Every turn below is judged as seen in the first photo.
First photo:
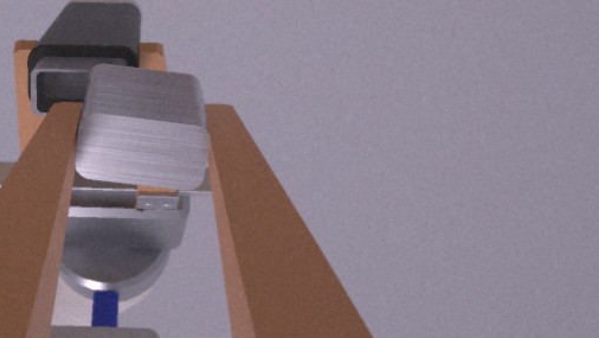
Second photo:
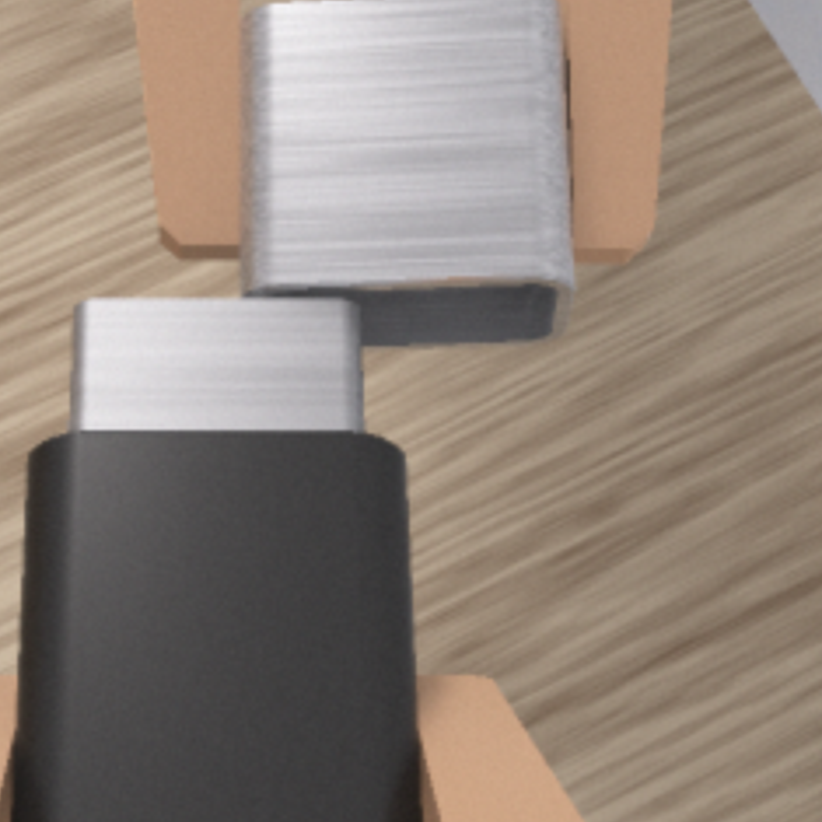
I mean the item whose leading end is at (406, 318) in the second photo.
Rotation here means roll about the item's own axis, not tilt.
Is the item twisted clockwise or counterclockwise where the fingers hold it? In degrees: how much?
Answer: 7° clockwise
